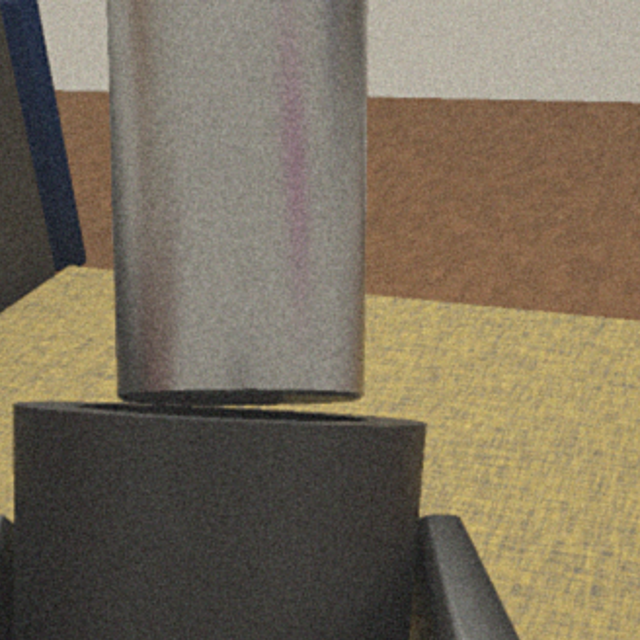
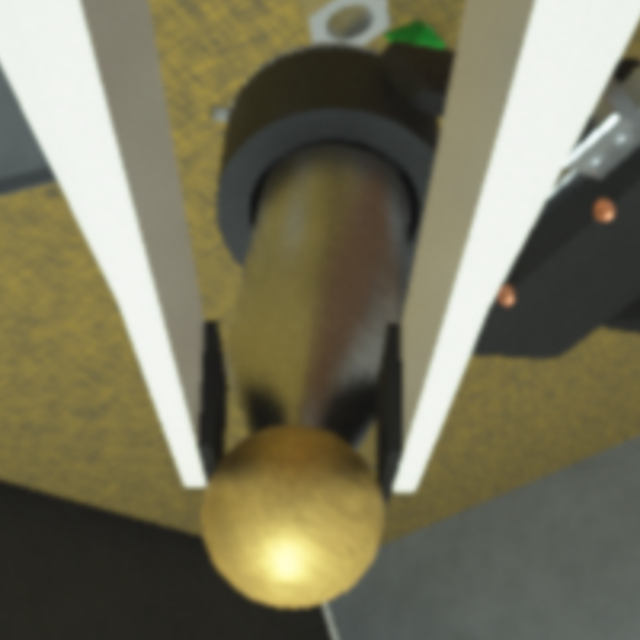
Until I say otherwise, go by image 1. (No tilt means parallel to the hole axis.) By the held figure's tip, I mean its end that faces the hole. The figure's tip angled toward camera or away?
toward
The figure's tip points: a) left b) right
b
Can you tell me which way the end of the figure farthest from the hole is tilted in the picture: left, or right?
Left
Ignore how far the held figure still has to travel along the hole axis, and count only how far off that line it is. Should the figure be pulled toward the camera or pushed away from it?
pulled
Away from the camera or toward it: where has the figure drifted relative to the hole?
Away from it
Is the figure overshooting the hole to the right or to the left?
right
